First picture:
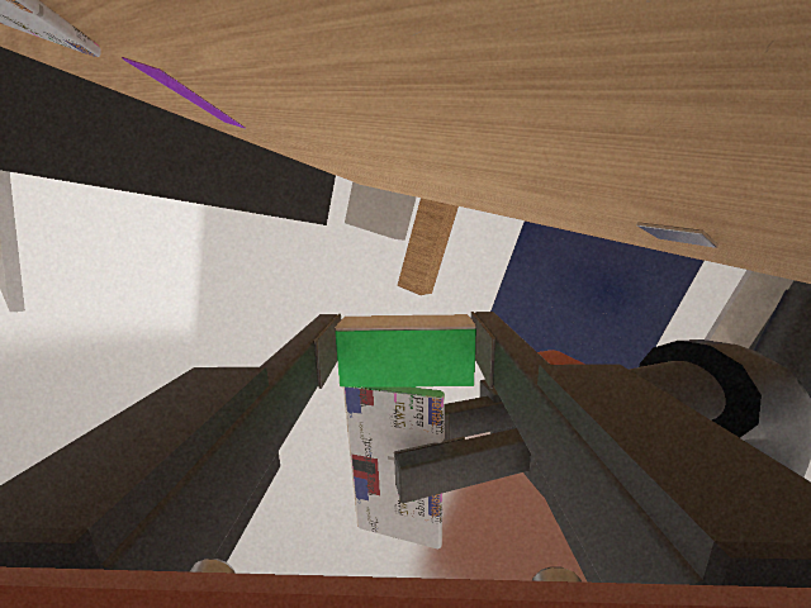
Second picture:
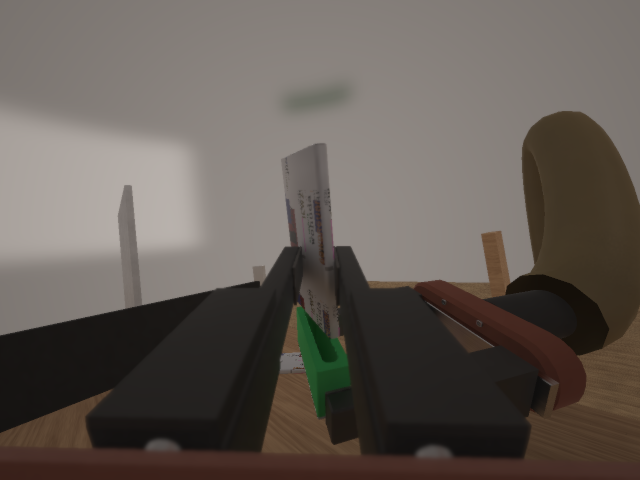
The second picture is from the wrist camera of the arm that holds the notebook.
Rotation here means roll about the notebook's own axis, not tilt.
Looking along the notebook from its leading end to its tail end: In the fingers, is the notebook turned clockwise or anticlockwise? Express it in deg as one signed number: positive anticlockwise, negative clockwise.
-28
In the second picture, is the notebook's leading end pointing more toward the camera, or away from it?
away
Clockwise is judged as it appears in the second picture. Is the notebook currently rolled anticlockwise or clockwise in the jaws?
anticlockwise
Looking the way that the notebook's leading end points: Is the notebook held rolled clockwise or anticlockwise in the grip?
anticlockwise
